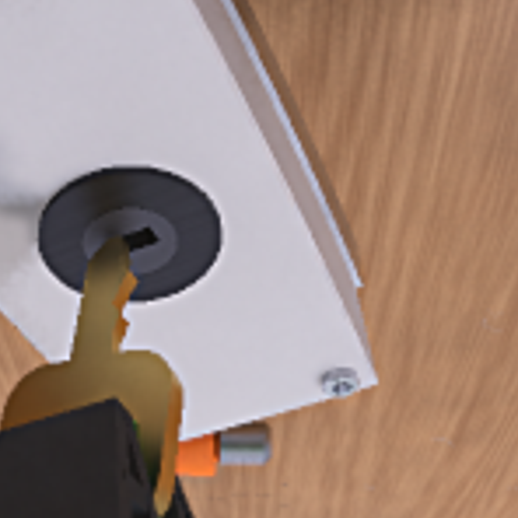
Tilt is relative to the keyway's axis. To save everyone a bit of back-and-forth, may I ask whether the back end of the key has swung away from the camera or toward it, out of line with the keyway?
Away
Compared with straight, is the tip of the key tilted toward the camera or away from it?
The tip is tilted 5° toward the camera.
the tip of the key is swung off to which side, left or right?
right
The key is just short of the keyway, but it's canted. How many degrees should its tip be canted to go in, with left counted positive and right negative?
+9°
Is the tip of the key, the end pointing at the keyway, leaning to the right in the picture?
Yes
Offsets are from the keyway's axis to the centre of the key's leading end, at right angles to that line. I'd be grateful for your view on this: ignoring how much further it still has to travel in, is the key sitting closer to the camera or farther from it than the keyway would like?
closer
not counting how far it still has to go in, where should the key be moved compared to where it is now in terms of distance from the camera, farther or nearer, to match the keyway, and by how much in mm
farther, 1.3 mm
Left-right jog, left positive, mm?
-1.5 mm
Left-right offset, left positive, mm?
1.5 mm
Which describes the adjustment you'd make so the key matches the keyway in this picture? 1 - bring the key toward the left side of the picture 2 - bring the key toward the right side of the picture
2
